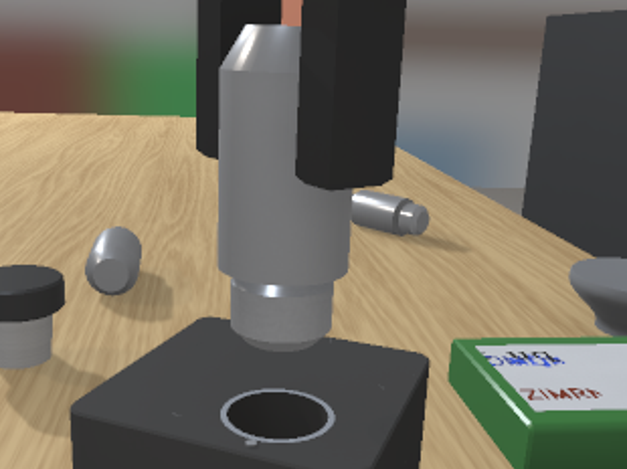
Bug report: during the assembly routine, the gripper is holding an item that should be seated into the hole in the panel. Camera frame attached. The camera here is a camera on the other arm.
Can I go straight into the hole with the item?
Yes. It's lined up and straight, so slide it straight in.

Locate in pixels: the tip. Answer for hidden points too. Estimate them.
(280, 338)

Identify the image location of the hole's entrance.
(277, 414)

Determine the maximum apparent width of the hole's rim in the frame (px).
101

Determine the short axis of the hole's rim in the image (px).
48

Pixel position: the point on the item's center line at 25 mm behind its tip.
(285, 206)

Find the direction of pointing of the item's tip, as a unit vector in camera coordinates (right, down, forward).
[-0.03, 0.96, 0.28]

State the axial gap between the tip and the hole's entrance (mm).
16

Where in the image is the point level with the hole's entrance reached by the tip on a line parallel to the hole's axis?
(277, 414)
